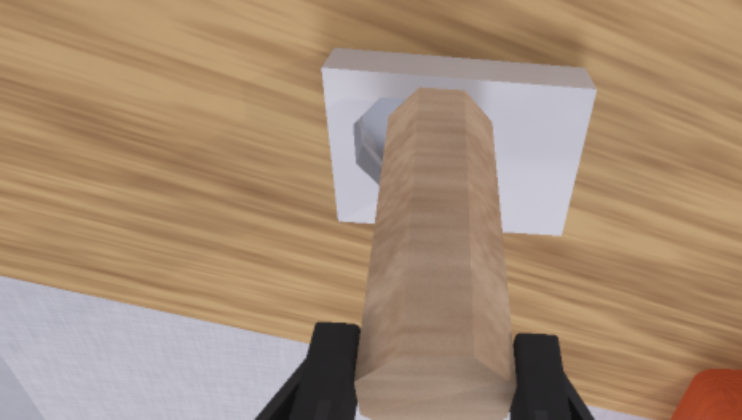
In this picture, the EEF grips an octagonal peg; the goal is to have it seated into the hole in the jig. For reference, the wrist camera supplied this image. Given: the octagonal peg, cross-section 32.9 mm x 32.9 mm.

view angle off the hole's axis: 24°
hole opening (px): [401, 148]
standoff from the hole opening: 14.6 mm
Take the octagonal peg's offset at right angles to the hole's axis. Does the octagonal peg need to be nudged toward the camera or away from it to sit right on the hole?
Away from it
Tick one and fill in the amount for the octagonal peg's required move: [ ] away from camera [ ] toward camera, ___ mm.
Away from camera, 12.2 mm
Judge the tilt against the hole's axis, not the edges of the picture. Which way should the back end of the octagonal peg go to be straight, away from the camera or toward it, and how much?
Toward the camera, 9 degrees.
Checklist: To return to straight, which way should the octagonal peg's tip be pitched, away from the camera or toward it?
The tip should be pitched 9° away from the camera.
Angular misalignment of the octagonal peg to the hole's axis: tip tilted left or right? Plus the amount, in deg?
left, 3°
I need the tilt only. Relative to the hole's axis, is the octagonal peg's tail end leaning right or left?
right
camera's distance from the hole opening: 19.7 cm
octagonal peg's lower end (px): [439, 138]
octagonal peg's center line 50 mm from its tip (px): [438, 243]
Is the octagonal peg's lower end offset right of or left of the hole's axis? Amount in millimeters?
right, 12.3 mm
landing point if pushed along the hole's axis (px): [441, 121]
